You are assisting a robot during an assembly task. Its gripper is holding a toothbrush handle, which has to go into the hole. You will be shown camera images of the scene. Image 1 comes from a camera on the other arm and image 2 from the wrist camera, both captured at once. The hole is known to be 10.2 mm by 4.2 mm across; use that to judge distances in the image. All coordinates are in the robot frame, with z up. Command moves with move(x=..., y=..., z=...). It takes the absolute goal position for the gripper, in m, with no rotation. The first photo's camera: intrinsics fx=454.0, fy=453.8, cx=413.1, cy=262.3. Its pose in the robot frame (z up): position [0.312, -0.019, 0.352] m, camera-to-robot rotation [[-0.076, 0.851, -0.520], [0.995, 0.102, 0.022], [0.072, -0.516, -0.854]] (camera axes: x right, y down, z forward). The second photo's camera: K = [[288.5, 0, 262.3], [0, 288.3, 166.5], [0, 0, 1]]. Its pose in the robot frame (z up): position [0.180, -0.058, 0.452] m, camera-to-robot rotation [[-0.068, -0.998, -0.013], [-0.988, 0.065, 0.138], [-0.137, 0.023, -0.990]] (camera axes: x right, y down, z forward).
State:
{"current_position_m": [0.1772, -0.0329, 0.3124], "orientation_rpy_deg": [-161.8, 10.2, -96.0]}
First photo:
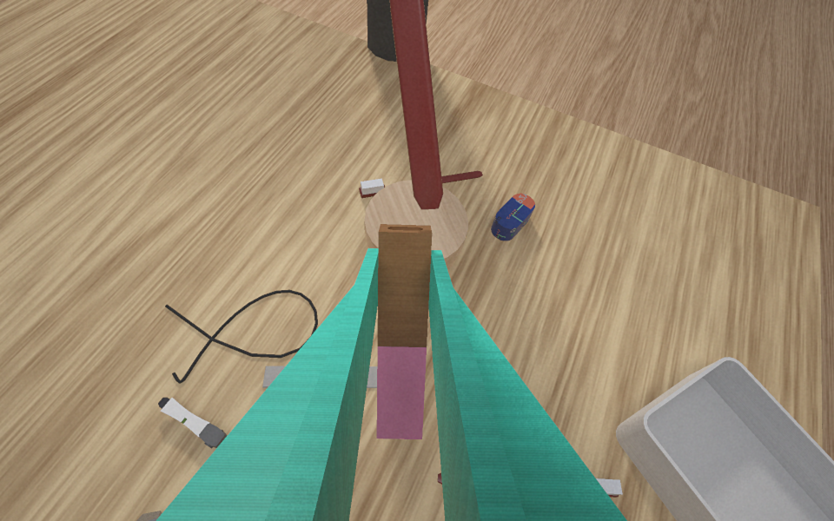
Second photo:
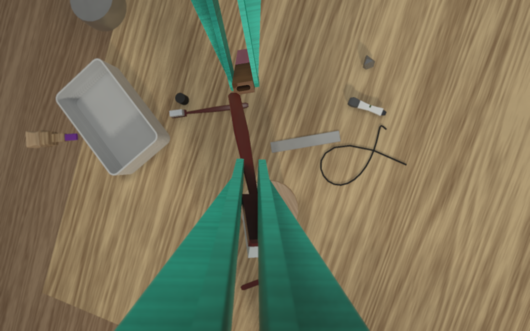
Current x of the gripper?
0.1772
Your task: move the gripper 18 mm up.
move(x=0.1772, y=-0.0329, z=0.3304)
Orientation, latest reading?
[-161.8, 10.2, -96.0]
